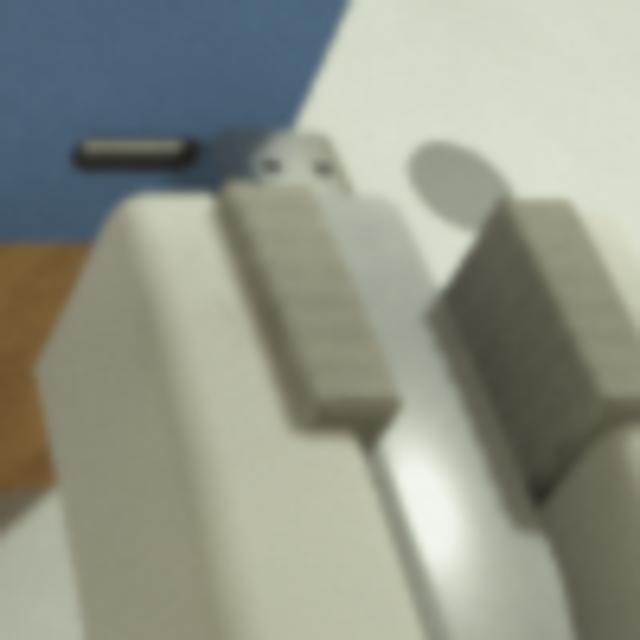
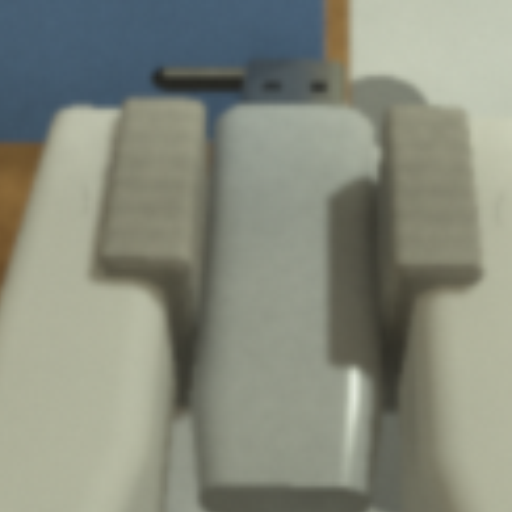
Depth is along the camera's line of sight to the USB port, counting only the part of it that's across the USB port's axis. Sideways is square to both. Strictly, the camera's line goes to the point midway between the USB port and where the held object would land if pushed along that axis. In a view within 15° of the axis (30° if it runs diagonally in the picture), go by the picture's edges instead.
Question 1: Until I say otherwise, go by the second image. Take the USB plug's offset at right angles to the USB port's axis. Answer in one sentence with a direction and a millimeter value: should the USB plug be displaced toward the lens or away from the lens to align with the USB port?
It should be displaced 3 mm away from the lens.
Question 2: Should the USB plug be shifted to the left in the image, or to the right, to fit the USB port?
It should be shifted to the left.
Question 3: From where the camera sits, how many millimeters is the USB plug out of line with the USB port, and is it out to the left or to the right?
8 mm, to the right
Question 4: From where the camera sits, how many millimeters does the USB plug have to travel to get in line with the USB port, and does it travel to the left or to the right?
8 mm, to the left
